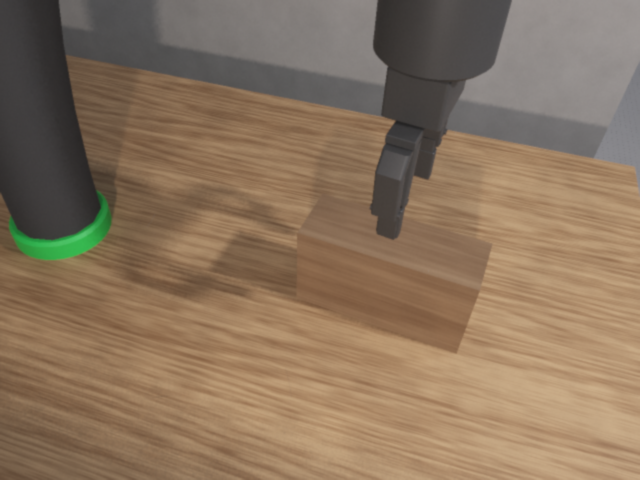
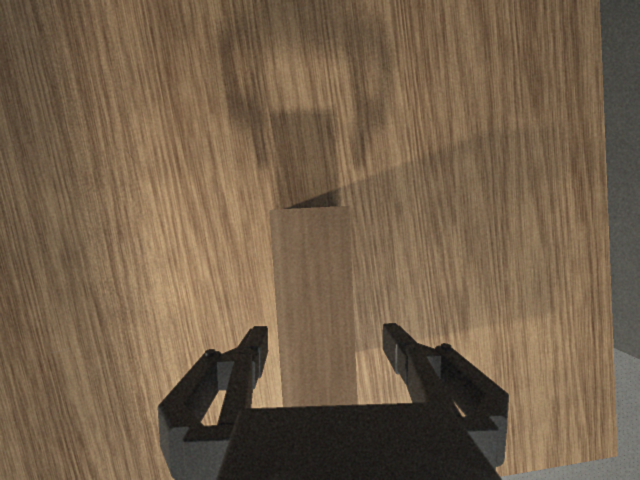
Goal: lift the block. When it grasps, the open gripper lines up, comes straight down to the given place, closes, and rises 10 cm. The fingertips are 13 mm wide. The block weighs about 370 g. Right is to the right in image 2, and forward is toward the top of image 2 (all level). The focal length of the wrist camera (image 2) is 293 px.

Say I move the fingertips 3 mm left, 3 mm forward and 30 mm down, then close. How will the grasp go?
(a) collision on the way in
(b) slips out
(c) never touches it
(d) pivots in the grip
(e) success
c
